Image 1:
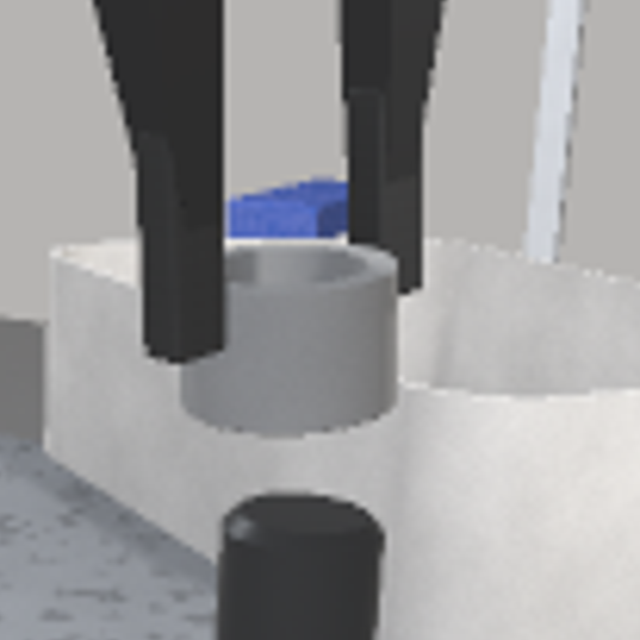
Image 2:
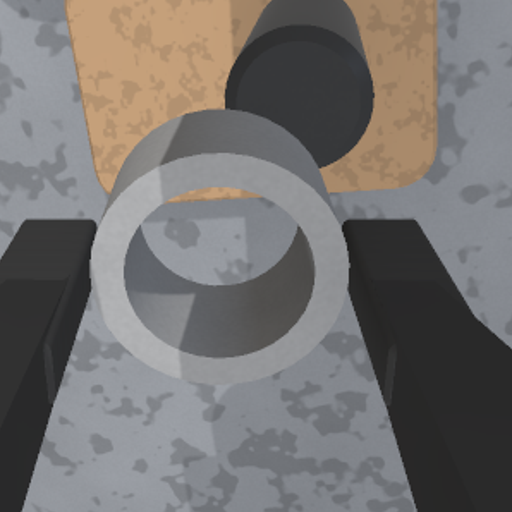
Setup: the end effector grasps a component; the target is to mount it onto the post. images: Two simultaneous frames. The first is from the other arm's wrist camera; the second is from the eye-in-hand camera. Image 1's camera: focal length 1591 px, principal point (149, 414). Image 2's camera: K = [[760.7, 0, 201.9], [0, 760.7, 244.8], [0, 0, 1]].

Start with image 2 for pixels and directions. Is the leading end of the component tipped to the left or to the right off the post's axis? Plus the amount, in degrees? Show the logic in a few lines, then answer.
Leading end at (219, 214)
10 mm back along its center line: (219, 243)
If it were straight, that would be at (209, 243)
The difference has a component of 9.3 px to the right
At about 7.66 px/mm, that's 9.3 / 7.66 = 1.2 mm
Its tail end leans asin(1.2 / 10) = 7° that way, so its leading end points to the left
So: 7° left
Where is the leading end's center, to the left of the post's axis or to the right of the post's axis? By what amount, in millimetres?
7.2 mm left
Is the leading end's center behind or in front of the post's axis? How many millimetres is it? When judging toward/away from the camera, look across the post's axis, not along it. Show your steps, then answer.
Image 2: leading end at (219, 214), post at (297, 104)
Image 1: leading end at (289, 400), post at (303, 512)
Let g be the gap along the axis, d the offset away from image 2's camera, and s the offset to the right in image 2
s ≈ -7.2 mm
In image 2 it looks 16.5 mm out along the axis: 0.24 g + 0.96 d + 0.13 s = 16.5
In image 1 it looks 15.7 mm out along the axis: 0.96 g + 0.24 d - 0.17 s = 15.7
Solving: g = 11.2 mm, d = 15.4 mm
So: 15.4 mm behind
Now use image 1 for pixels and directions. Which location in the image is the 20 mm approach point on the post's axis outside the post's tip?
(314, 365)
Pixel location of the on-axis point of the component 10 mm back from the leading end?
(287, 332)
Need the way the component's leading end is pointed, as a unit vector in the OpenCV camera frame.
[0.05, 0.95, 0.31]
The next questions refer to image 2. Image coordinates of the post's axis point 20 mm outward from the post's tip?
(292, 143)
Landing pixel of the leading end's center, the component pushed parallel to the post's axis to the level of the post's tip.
(228, 187)
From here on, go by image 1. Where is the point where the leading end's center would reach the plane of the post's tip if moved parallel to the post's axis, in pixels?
(283, 476)
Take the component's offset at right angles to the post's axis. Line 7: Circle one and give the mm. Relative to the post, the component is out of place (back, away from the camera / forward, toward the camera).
Back, away from the camera, 16.6 mm
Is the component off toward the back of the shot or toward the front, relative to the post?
Toward the back
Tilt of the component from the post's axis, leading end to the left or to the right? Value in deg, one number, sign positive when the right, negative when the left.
5
